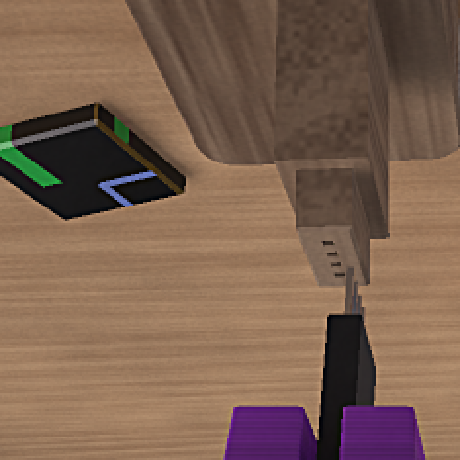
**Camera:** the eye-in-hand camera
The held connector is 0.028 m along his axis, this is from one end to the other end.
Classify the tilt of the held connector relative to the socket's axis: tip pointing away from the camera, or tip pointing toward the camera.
away
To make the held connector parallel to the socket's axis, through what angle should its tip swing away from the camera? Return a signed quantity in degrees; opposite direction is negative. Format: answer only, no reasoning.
-7
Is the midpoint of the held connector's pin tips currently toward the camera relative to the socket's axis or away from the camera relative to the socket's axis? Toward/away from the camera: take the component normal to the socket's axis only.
toward
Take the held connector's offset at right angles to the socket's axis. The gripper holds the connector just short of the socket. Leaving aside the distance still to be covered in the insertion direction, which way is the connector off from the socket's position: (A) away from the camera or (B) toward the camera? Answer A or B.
B
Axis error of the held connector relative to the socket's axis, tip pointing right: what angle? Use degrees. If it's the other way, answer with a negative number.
3
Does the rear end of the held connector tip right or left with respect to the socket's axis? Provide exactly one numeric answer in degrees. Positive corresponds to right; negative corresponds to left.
-3
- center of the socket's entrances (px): (334, 260)
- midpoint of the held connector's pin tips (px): (356, 289)
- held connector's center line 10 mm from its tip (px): (351, 370)
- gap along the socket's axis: 5.9 mm
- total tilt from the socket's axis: 7°
